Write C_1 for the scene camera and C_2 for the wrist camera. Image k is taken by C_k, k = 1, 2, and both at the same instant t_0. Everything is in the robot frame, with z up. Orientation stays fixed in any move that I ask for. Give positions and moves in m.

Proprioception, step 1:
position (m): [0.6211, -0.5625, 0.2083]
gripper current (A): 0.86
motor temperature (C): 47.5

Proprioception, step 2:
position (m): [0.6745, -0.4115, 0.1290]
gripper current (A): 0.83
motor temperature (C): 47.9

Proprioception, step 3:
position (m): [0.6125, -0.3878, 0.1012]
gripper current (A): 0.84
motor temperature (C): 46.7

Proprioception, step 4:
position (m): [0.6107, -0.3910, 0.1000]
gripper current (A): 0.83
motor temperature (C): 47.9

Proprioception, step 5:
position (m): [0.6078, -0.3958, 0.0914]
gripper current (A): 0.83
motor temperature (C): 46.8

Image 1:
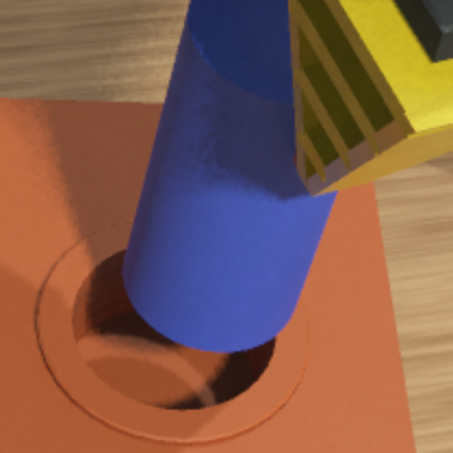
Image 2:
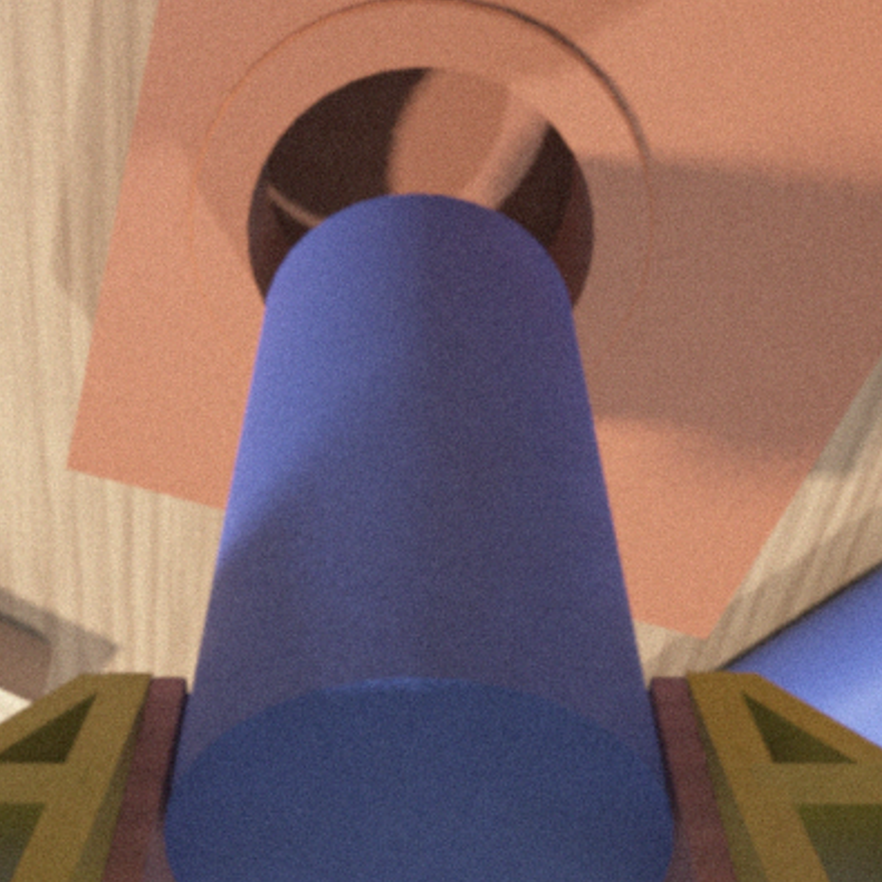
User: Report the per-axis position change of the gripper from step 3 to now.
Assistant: [-0.0047, -0.0080, -0.0098]

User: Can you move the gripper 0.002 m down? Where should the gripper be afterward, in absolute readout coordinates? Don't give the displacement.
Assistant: [0.6078, -0.3958, 0.0894]

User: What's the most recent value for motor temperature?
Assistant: 46.8 C
